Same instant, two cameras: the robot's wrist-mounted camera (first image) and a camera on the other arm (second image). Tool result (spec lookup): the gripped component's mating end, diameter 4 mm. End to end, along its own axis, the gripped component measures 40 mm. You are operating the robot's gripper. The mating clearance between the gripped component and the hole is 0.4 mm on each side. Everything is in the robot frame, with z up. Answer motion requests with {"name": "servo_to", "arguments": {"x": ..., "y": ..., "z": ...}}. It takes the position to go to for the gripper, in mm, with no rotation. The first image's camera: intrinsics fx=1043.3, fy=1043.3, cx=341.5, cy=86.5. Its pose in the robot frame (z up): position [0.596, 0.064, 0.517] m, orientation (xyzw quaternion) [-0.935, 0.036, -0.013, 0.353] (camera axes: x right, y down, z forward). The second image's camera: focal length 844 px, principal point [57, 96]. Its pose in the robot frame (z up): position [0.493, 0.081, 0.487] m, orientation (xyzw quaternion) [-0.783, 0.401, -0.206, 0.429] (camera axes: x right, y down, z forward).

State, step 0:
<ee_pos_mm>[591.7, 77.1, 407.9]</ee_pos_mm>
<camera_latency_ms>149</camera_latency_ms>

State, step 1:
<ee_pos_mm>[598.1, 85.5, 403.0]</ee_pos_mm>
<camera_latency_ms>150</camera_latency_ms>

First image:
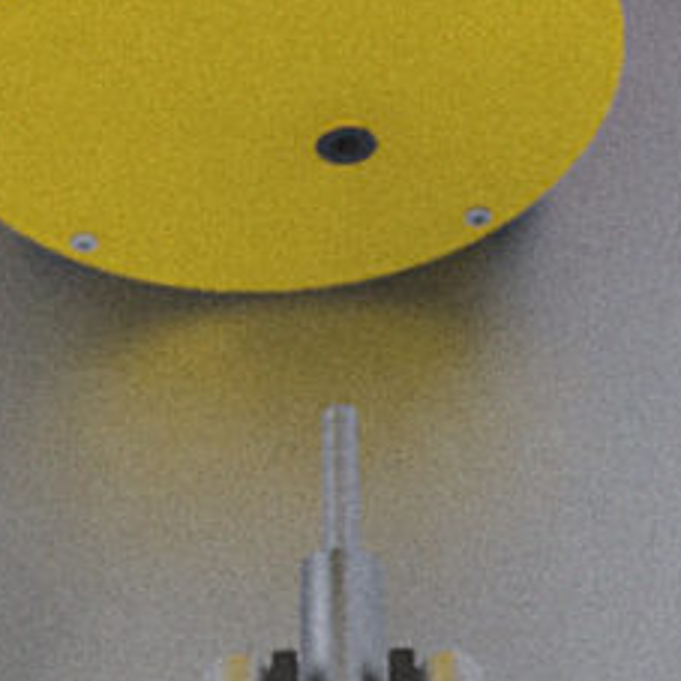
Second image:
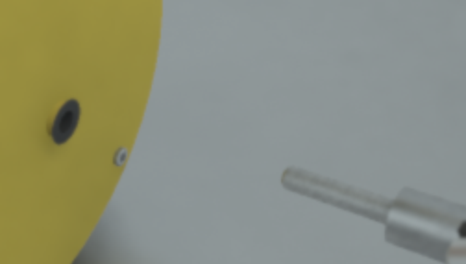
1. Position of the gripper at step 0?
[591.7, 77.1, 407.9]
